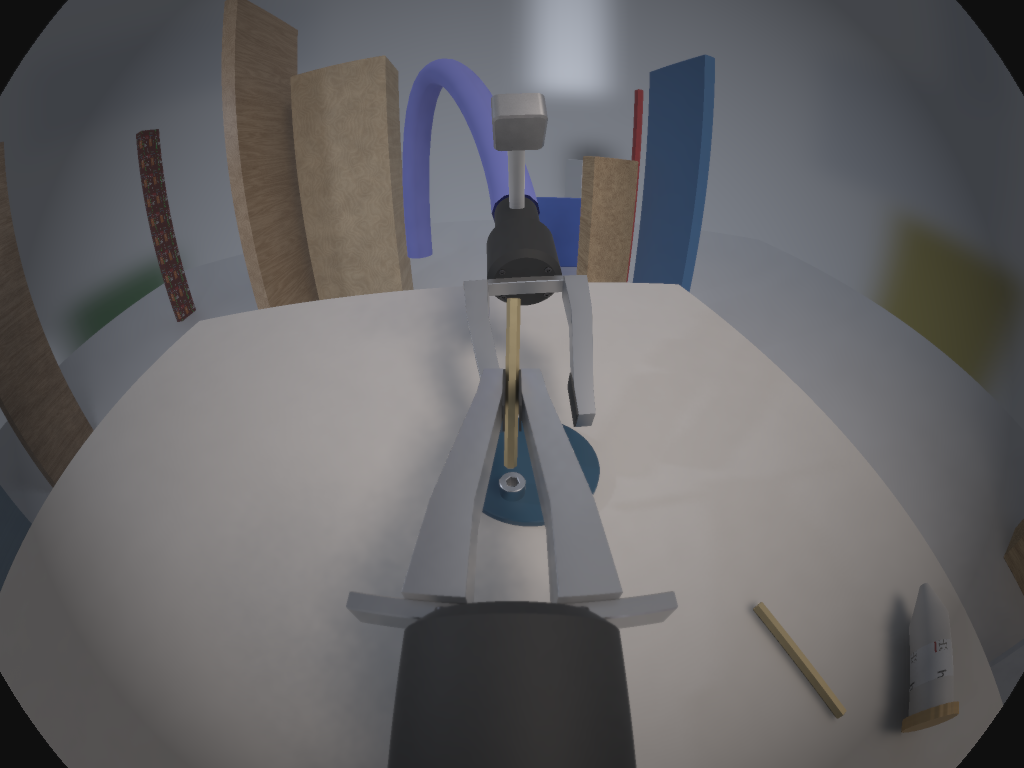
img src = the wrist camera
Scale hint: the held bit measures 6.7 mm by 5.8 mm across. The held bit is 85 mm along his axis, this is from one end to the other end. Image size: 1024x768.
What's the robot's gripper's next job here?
Swing the held bit's rear end 26 degrees closer to the camera, pivoting on its bottom. Twist it 13 degrees clockwise, as seen from its rear end. Shift the held bit 1.0 mm right and 0.7 mm farther from the camera. Then push it straight in.
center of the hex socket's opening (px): (512, 481)
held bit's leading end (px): (510, 466)
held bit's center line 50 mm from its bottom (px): (512, 369)
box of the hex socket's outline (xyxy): [506, 476, 518, 486]
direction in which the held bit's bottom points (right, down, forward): [-0.02, 0.99, 0.16]
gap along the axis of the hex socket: 13.0 mm
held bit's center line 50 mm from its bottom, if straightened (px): (510, 387)
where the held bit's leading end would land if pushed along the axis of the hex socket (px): (510, 482)
